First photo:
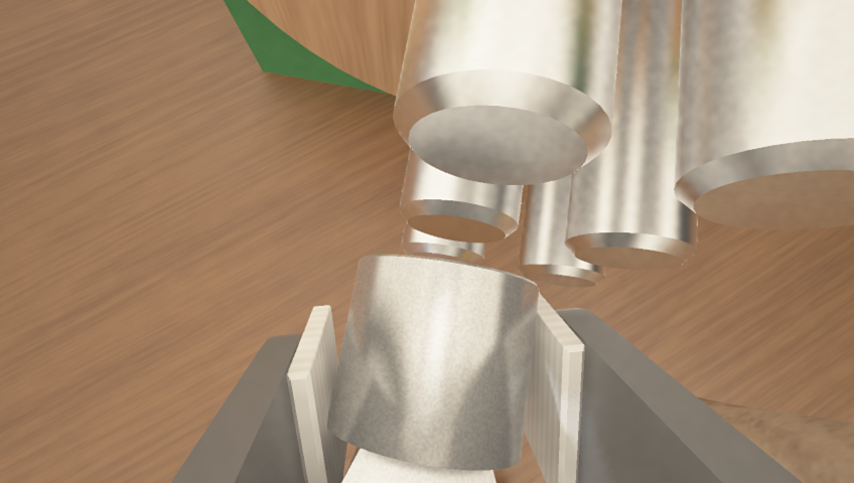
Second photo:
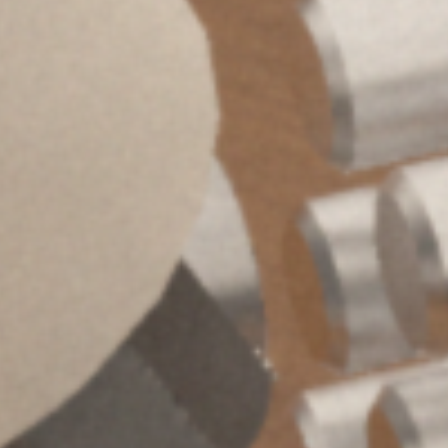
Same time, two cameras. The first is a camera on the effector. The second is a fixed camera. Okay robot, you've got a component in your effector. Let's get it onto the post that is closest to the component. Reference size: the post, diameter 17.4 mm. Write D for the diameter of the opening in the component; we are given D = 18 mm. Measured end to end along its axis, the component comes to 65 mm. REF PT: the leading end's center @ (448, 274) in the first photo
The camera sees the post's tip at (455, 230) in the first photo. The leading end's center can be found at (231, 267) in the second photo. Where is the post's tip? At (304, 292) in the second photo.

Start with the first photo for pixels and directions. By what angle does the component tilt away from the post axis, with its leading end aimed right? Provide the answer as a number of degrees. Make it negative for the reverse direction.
0
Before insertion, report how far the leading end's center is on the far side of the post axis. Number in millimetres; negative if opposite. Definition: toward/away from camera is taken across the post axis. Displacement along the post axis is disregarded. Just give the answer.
-5.2
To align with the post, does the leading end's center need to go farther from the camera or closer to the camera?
Farther
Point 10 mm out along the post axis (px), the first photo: (445, 298)
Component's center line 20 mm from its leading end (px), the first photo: (422, 438)
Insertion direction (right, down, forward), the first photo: [0.16, -0.96, 0.21]
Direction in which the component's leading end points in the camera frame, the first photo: [0.16, -0.96, 0.21]
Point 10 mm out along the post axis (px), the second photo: (207, 315)
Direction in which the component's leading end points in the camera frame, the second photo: [0.95, -0.18, 0.26]
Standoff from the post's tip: 7.4 mm
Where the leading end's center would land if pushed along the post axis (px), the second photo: (303, 250)
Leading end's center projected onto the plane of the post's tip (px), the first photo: (456, 220)
